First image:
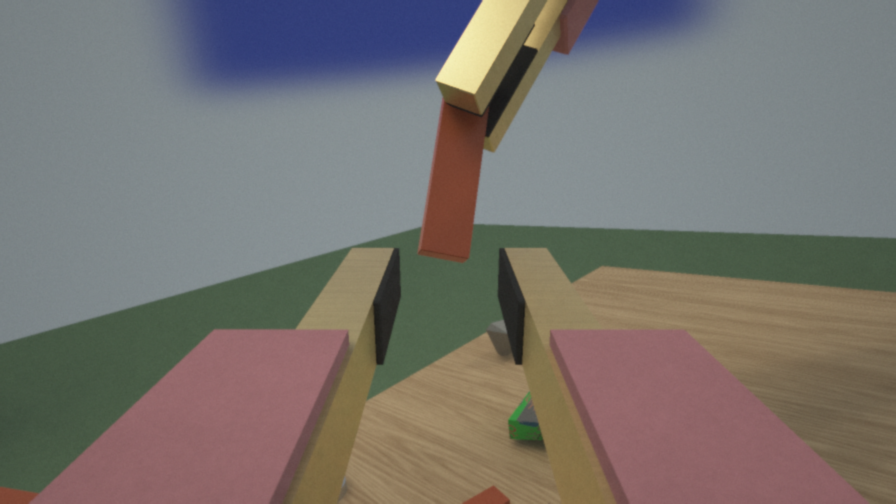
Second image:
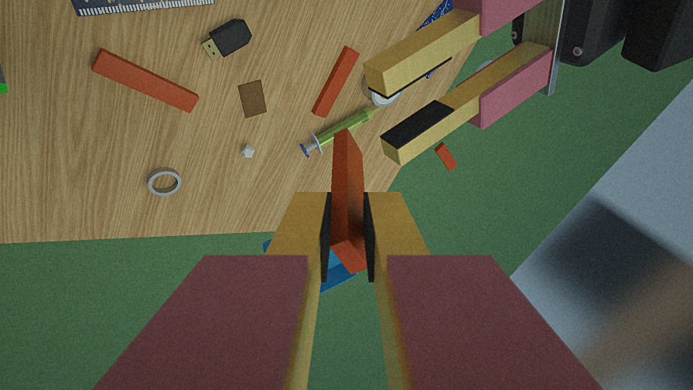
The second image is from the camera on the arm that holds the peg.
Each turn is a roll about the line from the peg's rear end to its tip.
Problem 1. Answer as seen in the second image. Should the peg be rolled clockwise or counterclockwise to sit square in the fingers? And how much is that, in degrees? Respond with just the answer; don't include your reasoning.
27 deg clockwise
